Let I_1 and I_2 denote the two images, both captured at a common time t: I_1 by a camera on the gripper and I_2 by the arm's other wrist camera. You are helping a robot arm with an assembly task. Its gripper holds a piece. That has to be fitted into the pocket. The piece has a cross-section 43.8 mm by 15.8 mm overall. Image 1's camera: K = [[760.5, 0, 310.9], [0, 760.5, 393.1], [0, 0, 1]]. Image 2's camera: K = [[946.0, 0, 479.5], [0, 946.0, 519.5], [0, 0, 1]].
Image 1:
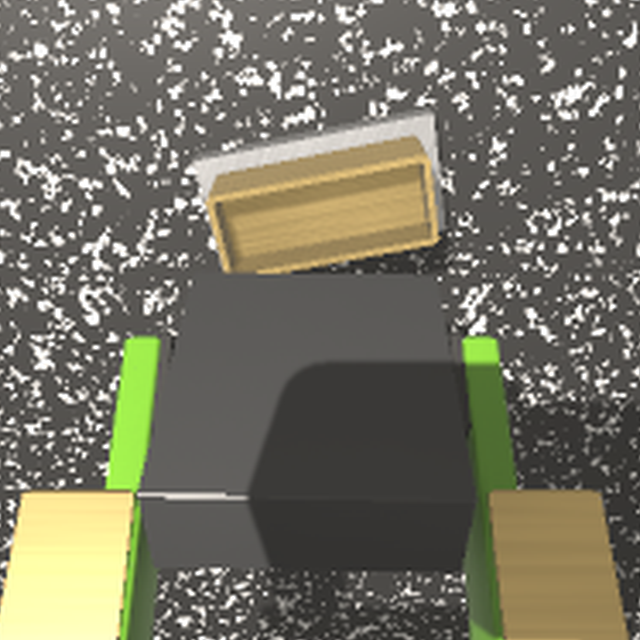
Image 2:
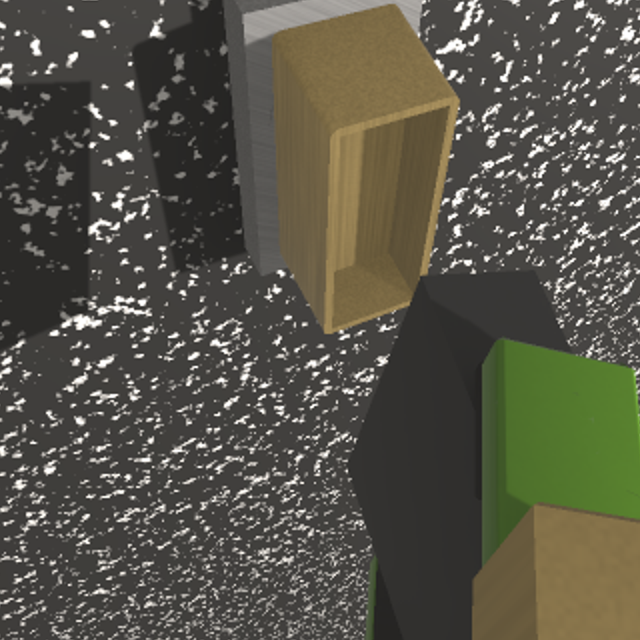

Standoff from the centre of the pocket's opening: 27.9 mm

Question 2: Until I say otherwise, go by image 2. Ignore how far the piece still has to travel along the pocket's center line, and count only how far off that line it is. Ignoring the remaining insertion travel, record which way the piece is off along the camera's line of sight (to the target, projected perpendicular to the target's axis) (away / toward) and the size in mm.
Toward, 6.1 mm
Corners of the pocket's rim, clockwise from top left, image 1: [212, 203], [423, 162], [432, 238], [232, 275]
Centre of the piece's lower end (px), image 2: [429, 377]
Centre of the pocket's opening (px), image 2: [384, 230]

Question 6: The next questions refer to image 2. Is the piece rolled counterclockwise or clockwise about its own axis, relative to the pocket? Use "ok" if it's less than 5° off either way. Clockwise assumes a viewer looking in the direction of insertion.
Clockwise

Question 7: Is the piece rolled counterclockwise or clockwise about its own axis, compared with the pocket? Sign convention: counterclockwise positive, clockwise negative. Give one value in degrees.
-11
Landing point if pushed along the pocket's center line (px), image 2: [342, 228]
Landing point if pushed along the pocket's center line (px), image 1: [314, 255]
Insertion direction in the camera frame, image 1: [0.00, -0.51, 0.86]
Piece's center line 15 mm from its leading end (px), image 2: [463, 466]
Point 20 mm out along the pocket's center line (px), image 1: [325, 254]
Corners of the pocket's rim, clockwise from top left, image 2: [340, 136], [450, 105], [415, 298], [331, 328]
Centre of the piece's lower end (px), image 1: [314, 308]

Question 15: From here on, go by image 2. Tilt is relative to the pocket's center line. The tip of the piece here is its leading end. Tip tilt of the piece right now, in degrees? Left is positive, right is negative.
-8°

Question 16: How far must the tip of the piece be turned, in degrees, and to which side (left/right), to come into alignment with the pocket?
8 degrees, left

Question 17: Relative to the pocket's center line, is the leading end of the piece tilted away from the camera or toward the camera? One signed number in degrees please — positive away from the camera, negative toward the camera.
+7
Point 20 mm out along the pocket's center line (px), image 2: [444, 330]
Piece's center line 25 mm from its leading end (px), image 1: [311, 397]
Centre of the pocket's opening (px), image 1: [323, 221]
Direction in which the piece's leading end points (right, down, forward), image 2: [-0.33, -0.87, 0.37]

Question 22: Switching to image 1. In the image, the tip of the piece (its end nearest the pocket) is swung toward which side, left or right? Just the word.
right
